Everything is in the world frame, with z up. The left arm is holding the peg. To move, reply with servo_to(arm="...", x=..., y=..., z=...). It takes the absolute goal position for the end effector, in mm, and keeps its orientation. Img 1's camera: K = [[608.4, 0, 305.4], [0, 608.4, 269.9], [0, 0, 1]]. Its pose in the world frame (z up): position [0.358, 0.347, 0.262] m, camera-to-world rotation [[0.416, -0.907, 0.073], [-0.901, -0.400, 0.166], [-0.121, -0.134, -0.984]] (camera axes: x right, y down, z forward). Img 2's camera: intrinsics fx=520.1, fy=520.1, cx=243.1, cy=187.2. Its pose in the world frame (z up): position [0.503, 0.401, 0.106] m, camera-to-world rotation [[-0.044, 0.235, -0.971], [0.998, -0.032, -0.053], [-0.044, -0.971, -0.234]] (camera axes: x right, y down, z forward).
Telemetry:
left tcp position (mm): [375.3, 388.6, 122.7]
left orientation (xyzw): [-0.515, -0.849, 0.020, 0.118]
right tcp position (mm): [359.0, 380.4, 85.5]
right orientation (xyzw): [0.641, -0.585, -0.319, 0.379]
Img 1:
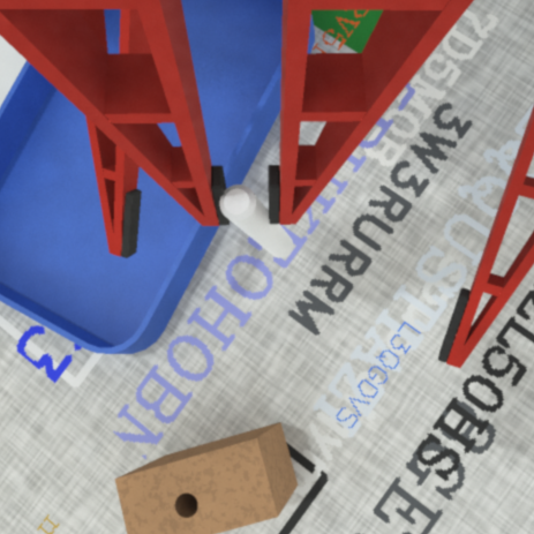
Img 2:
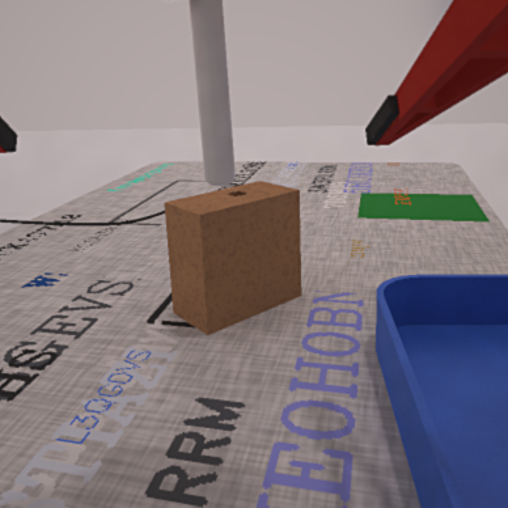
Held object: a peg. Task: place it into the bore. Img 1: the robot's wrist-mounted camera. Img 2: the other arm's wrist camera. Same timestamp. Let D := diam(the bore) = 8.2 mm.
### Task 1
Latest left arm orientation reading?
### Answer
[-0.515, -0.849, 0.020, 0.118]
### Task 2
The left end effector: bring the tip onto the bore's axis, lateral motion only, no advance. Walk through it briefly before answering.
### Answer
Now at [375.3, 388.6, 122.7]
Move by [-92.7, -2.2, 0.0]
x: 375.3 - 92.7 = 282.6
y: 388.6 - 2.2 = 386.4
z: 122.7 + 0.0 = 122.7
Answer: servo_to(arm="left", x=282.6, y=386.4, z=122.7)
